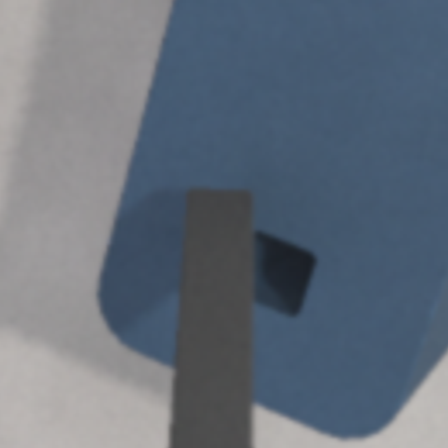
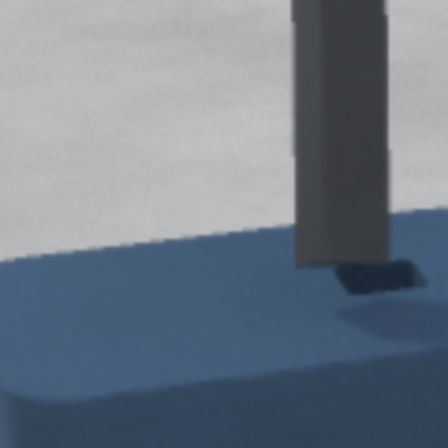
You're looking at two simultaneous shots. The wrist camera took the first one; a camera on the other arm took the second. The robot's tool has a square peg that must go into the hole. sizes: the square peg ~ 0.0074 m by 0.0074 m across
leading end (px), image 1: (219,218)
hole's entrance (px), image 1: (275,274)
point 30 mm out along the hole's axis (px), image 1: (174,350)
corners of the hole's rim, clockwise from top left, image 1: (252,227), (319,254), (297,320), (232,293)
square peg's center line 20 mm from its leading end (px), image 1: (215,310)
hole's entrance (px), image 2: (380,277)
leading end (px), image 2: (343,265)
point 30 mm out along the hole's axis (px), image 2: (364,0)
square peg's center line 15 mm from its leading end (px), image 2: (341,118)
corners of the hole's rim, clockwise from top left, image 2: (330,268), (409,258), (431,286), (350,296)
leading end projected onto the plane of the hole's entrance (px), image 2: (345,307)
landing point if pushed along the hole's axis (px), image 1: (233,209)
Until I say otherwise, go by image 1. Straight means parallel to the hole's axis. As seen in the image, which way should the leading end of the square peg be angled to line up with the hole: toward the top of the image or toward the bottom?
bottom
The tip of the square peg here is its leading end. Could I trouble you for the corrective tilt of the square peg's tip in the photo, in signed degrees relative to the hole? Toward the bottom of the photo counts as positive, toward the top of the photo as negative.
+14°
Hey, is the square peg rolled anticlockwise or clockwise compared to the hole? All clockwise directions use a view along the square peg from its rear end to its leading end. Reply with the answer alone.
anticlockwise
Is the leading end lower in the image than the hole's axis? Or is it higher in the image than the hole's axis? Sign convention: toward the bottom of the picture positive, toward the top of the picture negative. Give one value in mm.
-7.2
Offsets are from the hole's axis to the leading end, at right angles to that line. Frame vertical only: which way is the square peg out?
Toward the top
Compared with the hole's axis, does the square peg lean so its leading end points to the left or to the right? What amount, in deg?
left, 20 degrees
